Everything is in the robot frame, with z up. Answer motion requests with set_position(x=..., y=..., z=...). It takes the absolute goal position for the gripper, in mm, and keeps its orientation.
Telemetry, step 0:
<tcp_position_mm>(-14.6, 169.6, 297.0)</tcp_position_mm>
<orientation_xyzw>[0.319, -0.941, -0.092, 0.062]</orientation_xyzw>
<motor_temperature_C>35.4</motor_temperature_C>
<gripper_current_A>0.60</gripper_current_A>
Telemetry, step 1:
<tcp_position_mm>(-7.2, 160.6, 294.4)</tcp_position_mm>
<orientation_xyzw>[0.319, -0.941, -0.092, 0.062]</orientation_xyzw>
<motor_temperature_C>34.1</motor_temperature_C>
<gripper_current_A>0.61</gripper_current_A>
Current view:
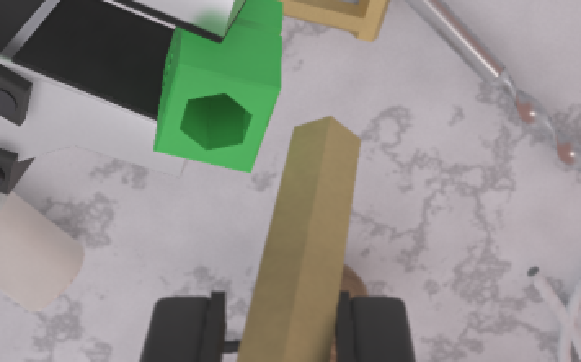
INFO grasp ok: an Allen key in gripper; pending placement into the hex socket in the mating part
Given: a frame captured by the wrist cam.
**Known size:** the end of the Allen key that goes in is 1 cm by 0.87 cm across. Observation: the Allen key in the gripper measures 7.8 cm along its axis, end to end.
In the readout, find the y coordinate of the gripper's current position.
160.6
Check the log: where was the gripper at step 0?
(-14.6, 169.6, 297.0)
